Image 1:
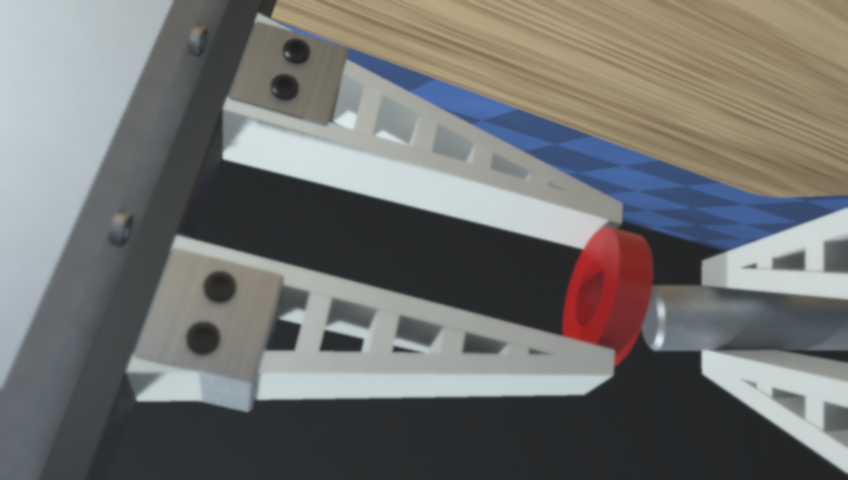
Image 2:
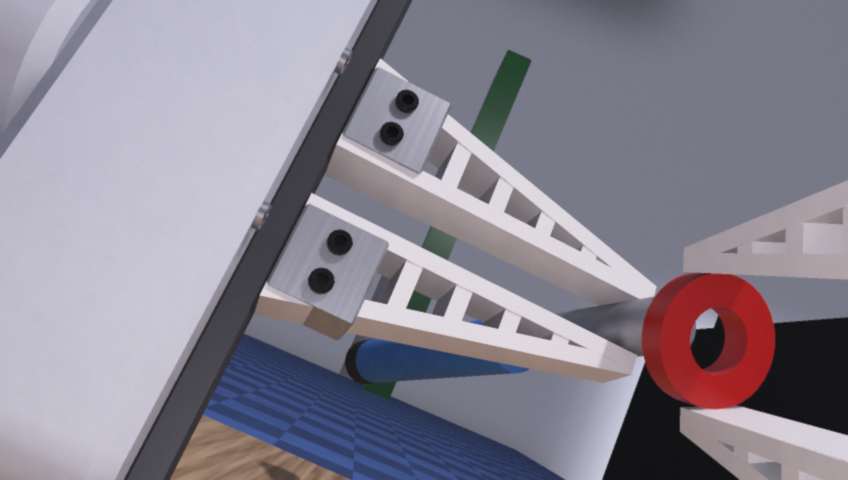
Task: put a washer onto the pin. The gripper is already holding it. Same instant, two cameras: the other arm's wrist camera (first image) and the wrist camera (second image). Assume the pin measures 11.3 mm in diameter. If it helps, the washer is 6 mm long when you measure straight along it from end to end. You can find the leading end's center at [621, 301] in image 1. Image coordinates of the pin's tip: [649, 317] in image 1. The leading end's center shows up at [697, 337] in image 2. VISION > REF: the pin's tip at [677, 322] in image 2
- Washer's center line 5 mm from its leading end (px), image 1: [594, 294]
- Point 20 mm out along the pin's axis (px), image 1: [534, 318]
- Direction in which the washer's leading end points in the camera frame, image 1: [0.96, 0.25, 0.12]
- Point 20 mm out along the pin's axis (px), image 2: [768, 311]
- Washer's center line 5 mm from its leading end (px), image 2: [715, 340]
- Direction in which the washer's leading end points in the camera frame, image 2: [-0.30, 0.01, 0.95]
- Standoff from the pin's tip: 5 mm
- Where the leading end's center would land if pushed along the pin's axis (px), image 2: [678, 339]
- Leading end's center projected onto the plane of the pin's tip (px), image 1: [647, 301]

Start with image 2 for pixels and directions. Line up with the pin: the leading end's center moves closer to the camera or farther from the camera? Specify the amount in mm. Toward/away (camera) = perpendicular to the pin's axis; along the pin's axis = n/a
0 mm

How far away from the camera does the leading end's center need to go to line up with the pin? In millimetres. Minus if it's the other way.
0

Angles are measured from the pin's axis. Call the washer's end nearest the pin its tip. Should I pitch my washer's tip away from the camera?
No.

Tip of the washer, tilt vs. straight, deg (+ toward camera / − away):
-12.1°

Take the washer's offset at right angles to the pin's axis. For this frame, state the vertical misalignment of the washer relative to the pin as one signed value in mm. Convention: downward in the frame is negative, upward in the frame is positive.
-3 mm

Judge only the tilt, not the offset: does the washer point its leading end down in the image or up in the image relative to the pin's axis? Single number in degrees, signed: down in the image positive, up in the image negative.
-9.6
